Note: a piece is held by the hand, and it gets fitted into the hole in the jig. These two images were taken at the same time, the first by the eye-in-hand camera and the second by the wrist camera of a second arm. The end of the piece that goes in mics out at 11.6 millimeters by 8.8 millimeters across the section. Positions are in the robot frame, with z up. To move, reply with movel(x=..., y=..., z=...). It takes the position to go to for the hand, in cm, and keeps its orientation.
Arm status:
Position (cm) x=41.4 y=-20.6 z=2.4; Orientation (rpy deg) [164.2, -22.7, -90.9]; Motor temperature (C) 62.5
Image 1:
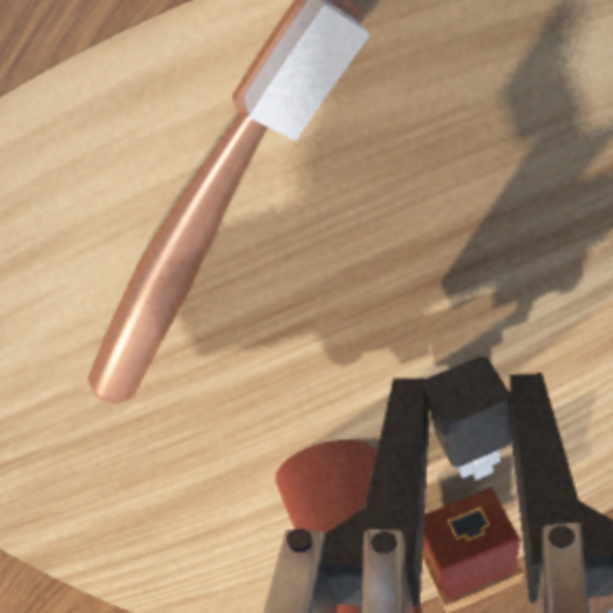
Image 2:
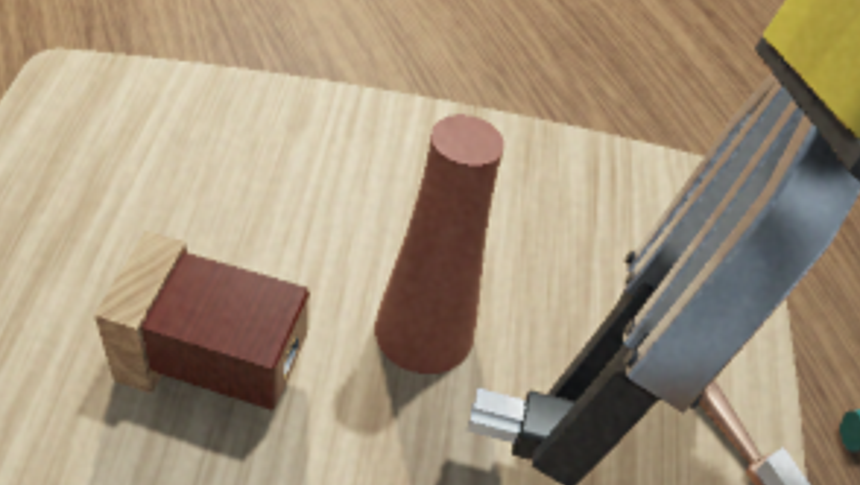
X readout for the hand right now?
41.4 cm
